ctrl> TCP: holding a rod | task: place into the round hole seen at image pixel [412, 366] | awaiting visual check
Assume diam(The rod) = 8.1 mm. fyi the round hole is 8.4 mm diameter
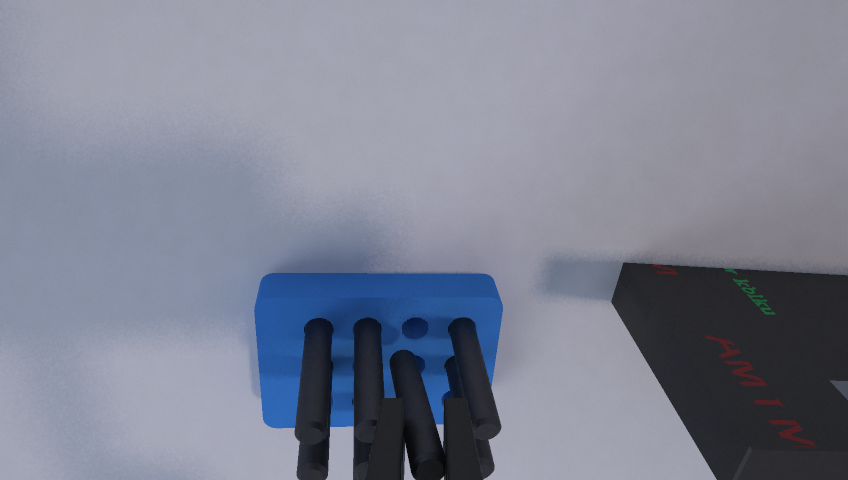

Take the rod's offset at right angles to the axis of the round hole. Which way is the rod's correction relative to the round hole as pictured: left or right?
Right
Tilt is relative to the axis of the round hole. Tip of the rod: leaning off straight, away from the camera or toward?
Away
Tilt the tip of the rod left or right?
Right
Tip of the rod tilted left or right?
Left
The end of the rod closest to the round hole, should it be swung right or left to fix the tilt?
It should be swung right.
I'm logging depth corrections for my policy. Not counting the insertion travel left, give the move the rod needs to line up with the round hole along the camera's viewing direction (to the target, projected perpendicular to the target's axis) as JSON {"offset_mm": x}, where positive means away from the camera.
{"offset_mm": 12.4}
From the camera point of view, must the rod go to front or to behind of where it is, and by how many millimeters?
To behind, 12.4 mm
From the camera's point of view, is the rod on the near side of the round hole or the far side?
The near side.
